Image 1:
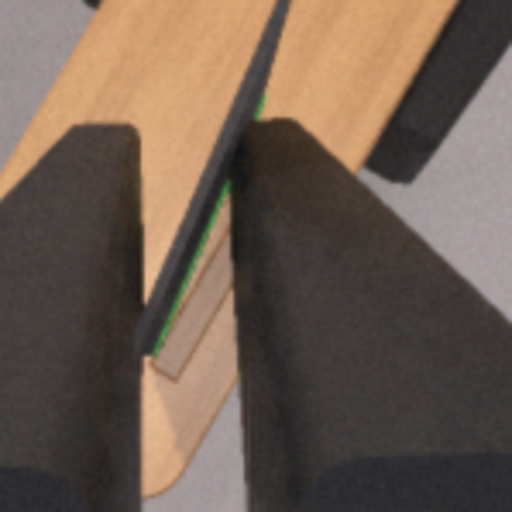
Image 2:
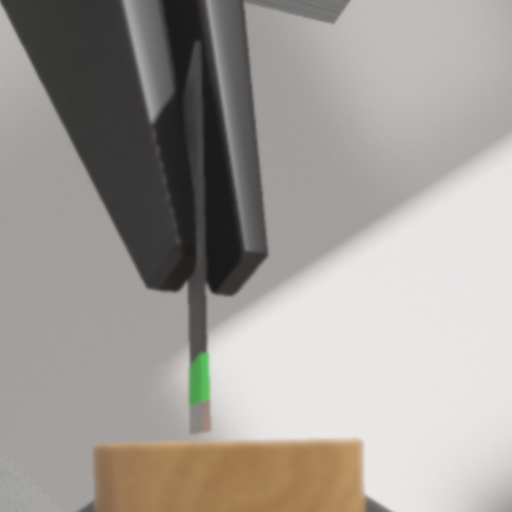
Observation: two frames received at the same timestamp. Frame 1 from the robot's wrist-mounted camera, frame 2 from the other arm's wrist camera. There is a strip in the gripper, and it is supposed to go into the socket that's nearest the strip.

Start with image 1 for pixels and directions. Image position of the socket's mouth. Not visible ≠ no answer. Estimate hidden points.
[232, 252]
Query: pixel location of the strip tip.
[203, 231]
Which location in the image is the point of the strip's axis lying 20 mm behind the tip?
[205, 212]
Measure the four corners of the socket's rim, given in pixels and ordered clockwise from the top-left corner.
[289, 127], [313, 140], [174, 378], [151, 364]
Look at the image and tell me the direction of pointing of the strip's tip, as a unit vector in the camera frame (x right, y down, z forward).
[0.00, 0.07, 1.00]
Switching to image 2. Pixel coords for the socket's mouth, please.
[180, 447]
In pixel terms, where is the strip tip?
[199, 433]
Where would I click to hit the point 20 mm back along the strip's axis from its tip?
[196, 288]
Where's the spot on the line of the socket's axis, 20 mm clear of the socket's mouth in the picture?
[177, 303]
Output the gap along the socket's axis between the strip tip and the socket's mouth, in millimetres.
1.9 mm
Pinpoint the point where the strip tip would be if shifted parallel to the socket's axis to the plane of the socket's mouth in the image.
[199, 446]
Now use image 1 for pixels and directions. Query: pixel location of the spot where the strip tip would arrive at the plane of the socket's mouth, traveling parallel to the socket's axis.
[203, 233]
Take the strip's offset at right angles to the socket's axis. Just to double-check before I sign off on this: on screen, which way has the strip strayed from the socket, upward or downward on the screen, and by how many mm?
Upward, 1.5 mm
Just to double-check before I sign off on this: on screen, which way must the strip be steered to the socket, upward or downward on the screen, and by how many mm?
Downward, 1.5 mm
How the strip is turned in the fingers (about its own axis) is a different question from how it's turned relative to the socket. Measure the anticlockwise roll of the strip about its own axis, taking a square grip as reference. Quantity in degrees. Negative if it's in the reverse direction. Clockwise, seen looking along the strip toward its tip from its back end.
-25
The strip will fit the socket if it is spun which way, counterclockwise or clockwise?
clockwise
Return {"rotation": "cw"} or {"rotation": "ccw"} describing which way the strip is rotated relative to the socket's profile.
{"rotation": "ccw"}
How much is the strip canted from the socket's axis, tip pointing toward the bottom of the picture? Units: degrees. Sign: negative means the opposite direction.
0
